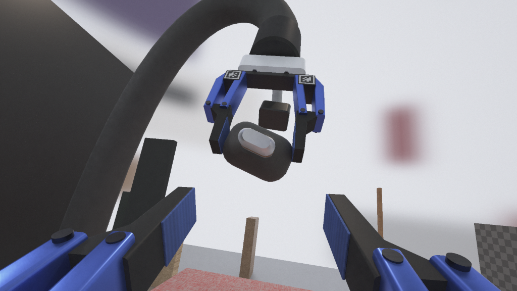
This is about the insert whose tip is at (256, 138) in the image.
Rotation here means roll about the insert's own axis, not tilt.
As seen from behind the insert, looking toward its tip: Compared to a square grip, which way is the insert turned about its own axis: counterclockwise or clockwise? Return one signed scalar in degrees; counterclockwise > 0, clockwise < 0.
+19

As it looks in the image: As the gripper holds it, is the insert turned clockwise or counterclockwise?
clockwise
